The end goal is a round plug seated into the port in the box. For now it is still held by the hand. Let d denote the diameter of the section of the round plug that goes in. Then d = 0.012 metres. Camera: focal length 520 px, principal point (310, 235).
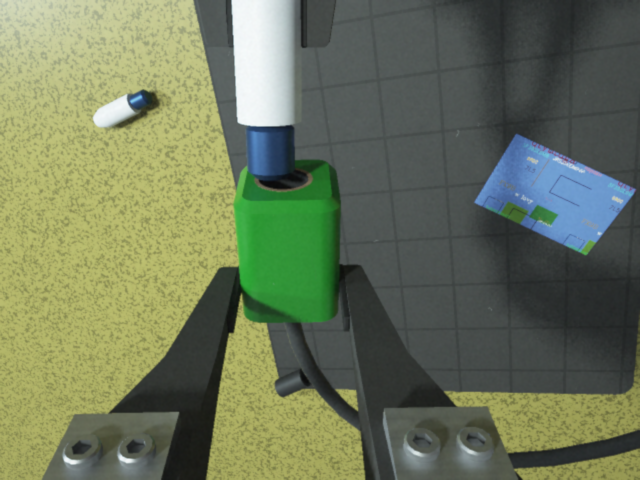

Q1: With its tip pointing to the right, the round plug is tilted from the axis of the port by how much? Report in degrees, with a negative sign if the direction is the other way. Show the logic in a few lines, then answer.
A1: Tip at (271, 176)
30 mm back along its center line: (268, 51)
If it were straight, that would be at (265, 53)
The difference has a component of 2.8 px to the right
At about 4.38 px/mm, that's 2.8 / 4.38 = 0.6 mm
Its back end leans asin(0.6 / 30) = 1° that way, so its tip points to the left
Answer: -1
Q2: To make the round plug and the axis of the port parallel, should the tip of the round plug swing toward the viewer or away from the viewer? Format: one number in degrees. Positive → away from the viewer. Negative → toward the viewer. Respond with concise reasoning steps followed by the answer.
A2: Tip at (271, 176)
30 mm back along its center line: (268, 51)
If it were straight, that would be at (265, 53)
The difference has a component of 4.1 px away from the viewer
At about 0.89 px/mm, that's 4.1 / 0.89 = 4.6 mm
Its back end leans asin(4.6 / 30) = 9° that way, so its tip points toward the viewer
Answer: 9
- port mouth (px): (283, 178)
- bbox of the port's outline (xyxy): [258, 168, 308, 189]
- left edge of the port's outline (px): (258, 179)
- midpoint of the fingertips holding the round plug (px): (268, 47)
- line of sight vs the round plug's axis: 75°
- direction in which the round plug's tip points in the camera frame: [0.00, 0.93, 0.37]
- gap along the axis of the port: 0.8 mm
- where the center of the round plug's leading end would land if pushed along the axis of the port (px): (271, 179)
